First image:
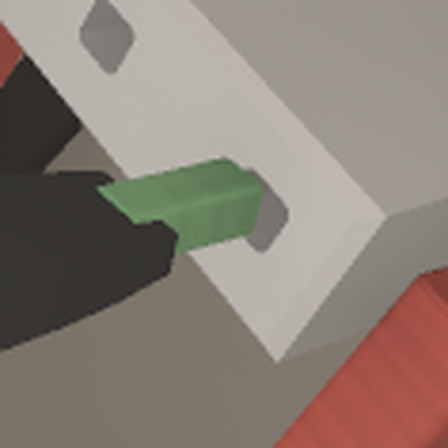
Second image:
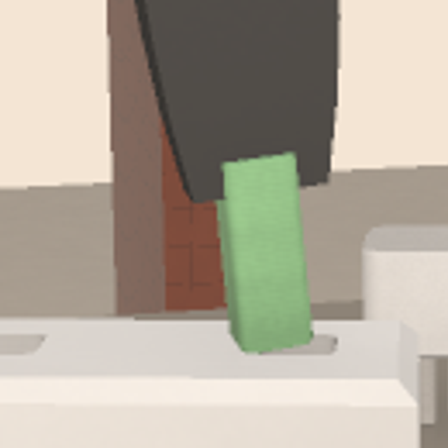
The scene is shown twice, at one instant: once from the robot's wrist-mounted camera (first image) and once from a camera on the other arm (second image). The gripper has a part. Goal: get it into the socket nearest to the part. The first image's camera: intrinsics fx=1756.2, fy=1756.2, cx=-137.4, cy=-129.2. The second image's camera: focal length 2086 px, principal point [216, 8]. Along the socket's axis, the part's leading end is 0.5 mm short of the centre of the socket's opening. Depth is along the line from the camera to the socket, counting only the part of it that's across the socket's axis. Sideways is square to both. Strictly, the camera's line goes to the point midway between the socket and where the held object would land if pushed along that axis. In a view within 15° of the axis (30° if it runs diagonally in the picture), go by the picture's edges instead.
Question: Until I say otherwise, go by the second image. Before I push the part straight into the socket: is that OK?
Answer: Not yet. Tilt the part's rear end 4° to the right and 4° further from the camera, pivoting on its leading end. Roll it 17° clockwise, as seen from its rear end. Shift the part 2 mm to the right. Then push it straight in.

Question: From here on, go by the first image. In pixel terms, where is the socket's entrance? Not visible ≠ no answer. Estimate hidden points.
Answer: [255, 210]

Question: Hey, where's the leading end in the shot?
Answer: [238, 195]

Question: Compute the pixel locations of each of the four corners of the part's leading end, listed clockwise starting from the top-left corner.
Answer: [223, 152], [266, 185], [252, 239], [210, 205]

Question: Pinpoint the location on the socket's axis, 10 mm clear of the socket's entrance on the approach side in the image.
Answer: [184, 231]

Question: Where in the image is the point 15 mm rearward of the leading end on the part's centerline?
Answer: [117, 225]

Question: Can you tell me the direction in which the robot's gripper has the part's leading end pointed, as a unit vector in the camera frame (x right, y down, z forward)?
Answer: [0.85, -0.09, 0.52]

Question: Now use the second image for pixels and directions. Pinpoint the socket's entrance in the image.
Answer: [296, 344]

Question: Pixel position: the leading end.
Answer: [271, 338]

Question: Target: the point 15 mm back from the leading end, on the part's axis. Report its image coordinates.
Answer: [253, 161]

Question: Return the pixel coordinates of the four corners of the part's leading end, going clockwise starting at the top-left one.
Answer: [227, 333], [298, 321], [316, 343], [243, 356]

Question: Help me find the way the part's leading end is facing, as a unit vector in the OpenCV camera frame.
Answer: [0.10, 0.98, 0.17]

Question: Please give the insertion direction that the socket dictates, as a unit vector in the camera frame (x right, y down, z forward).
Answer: [0.02, 0.99, 0.10]

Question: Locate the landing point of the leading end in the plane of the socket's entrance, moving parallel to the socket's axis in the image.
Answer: [271, 344]

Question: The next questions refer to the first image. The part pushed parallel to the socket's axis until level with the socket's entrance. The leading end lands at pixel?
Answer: [241, 194]
